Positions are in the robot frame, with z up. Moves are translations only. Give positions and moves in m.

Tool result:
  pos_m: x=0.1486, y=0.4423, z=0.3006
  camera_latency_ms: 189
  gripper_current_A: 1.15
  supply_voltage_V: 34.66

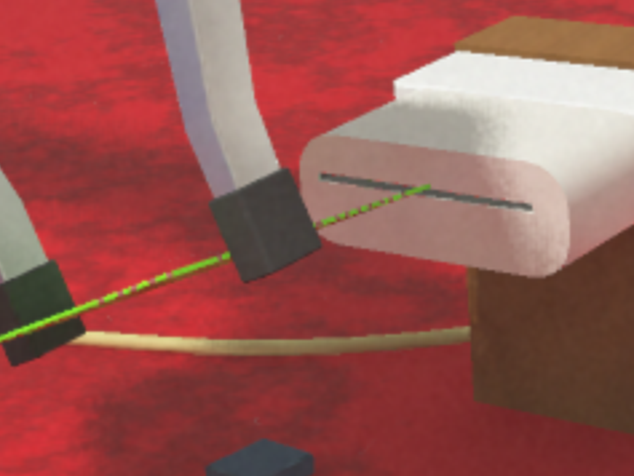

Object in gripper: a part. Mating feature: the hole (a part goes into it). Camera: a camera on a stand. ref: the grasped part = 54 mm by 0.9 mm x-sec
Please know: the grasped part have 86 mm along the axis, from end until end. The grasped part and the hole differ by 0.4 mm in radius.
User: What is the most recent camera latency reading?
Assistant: 189 ms
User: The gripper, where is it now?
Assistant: x=0.1486, y=0.4423, z=0.3006
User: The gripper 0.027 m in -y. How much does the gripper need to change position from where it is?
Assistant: x=0.0000, y=-0.0270, z=0.0000
